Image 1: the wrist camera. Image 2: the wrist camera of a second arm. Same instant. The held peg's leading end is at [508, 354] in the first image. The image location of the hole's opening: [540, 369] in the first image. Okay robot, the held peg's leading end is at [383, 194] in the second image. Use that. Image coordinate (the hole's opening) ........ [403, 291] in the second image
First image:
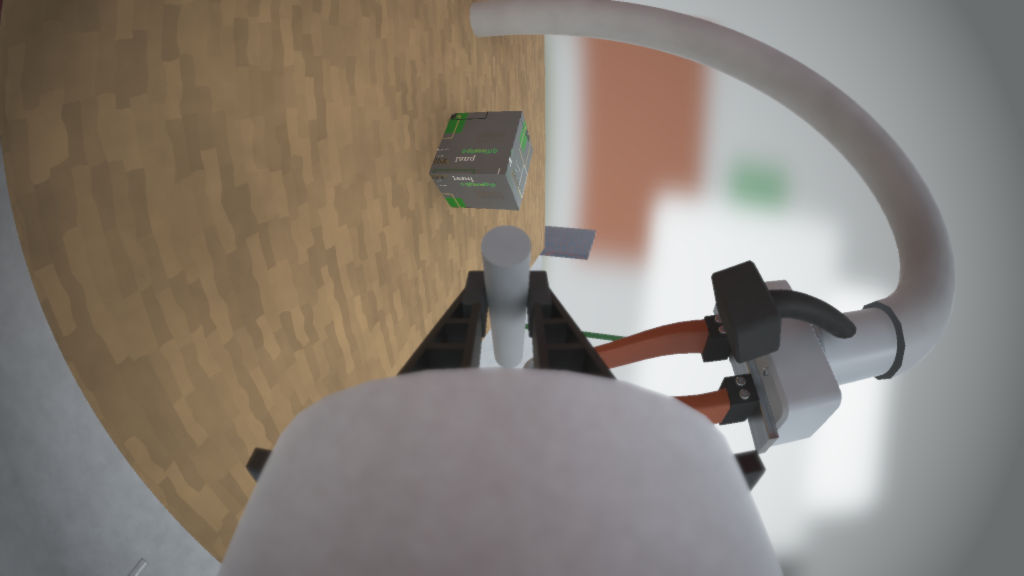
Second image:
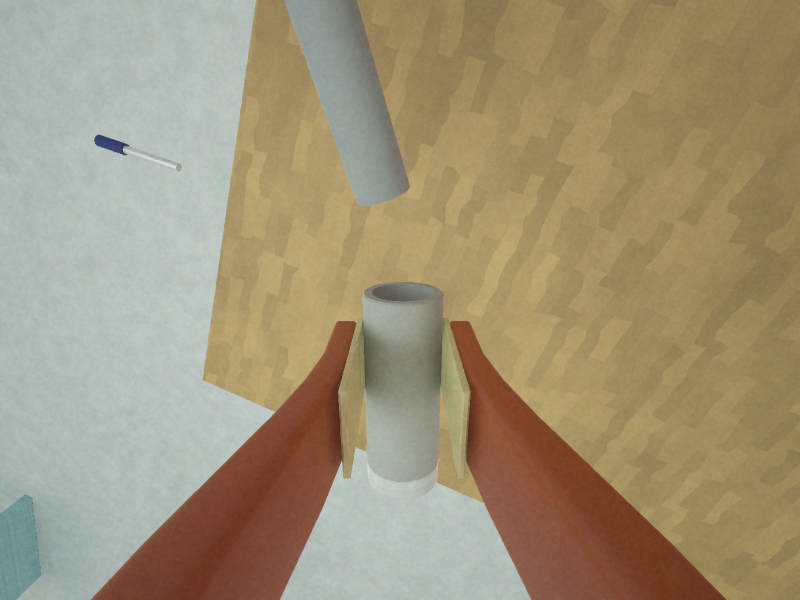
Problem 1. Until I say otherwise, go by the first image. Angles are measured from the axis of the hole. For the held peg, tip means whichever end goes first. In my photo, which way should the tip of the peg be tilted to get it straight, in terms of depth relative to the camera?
Toward the camera

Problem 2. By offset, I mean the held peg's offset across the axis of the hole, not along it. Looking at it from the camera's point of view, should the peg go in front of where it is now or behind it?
behind
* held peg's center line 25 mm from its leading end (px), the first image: [508, 335]
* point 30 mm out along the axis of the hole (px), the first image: [531, 334]
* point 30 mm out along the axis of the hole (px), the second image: [403, 156]
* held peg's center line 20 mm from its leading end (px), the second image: [355, 109]
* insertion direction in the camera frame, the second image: [0.00, 0.95, 0.30]
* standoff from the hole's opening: 22 mm
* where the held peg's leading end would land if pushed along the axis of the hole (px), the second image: [384, 278]
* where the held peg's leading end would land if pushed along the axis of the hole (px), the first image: [517, 378]

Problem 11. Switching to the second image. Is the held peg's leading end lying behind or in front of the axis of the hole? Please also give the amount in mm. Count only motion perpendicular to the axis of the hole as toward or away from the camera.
12 mm behind

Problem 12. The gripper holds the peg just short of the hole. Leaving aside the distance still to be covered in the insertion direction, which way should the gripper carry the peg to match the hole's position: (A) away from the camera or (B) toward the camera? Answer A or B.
B

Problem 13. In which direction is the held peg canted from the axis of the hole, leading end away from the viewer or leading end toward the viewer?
away

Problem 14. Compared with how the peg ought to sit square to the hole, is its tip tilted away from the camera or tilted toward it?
Away from the camera
